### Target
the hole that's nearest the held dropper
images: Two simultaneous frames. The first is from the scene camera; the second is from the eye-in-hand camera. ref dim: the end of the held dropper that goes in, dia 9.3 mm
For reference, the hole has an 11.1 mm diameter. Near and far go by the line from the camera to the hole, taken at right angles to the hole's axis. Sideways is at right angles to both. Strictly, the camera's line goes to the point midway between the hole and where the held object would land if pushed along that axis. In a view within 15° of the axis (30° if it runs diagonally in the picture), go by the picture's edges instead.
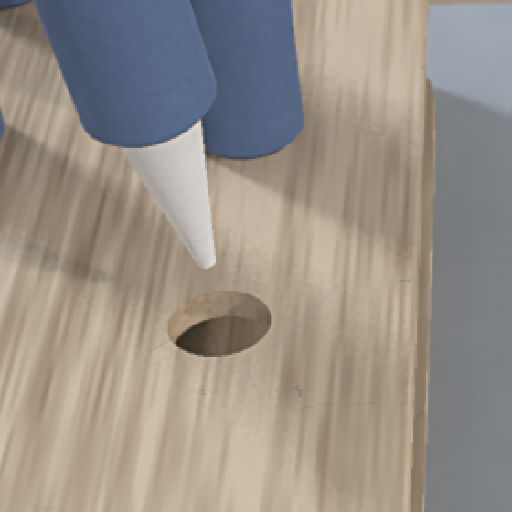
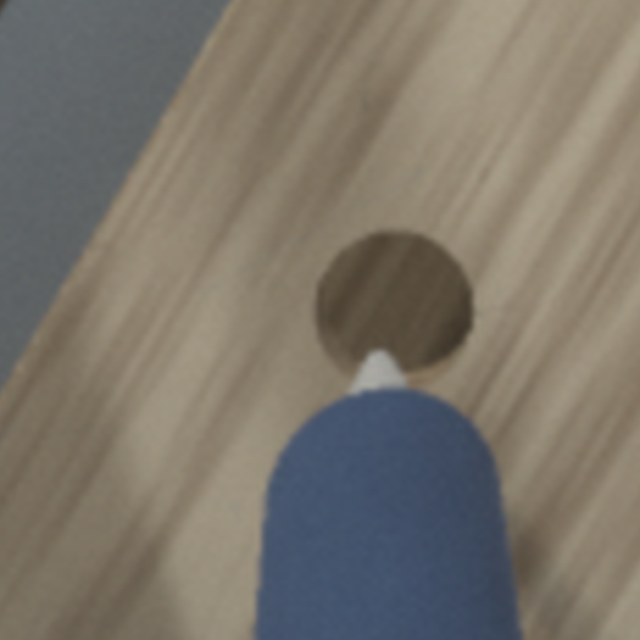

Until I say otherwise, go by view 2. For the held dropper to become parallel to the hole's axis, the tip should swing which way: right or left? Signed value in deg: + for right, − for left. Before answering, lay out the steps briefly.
Tip at [378, 365]
30 mm back along its center line: [385, 584]
If it were straight, that would be at [297, 580]
The difference has a component of 83.7 px right
At about 18.69 px/mm, that's 83.7 / 18.69 = 4.5 mm
Its tail end leans asin(4.5 / 30) = 9° that way, so its tip points left
Final answer: 9
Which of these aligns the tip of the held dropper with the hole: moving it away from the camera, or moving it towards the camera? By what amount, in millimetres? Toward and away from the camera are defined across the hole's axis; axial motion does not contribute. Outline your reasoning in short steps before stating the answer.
View 2: tip at [378, 365], hole at [394, 311]
View 1: tip at [207, 262], hole at [219, 322]
Let g be the gap along the axis, d the offset away from view 2's camera, and s the offset to the right in view 2
s ≈ 0.3 mm
In view 2 it looks 3.4 mm out along the axis: 0.36 g + 0.93 d = 3.4
In view 1 it looks 6.3 mm out along the axis: 0.79 g + 0.62 d + 0.02 s = 6.3
Solving: g = 7.3 mm, d = 0.8 mm
Final answer: towards, 0.8 mm
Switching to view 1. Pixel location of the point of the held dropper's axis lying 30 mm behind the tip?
[119, 21]
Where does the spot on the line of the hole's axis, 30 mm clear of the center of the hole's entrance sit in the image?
[181, 78]
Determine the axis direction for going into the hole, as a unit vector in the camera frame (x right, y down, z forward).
[0.04, 0.73, 0.68]
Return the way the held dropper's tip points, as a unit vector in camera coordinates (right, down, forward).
[0.18, 0.67, 0.72]
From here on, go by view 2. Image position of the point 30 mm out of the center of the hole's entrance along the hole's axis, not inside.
[321, 502]
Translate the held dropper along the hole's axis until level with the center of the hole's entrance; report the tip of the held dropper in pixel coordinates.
[394, 324]
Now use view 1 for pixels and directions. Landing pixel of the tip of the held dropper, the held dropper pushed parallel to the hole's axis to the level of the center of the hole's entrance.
[215, 318]
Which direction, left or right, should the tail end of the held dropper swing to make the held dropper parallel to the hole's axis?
right
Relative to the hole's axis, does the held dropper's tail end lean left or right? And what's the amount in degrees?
left, 9°
